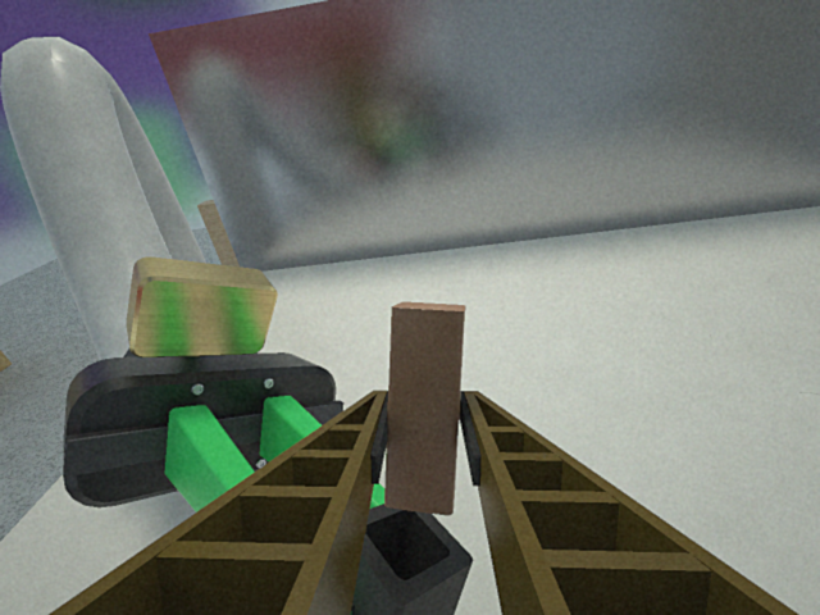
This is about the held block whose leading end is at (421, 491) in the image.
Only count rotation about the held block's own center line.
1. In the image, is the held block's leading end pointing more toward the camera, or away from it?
Away
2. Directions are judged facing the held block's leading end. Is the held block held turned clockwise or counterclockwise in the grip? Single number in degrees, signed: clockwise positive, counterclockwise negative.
-7
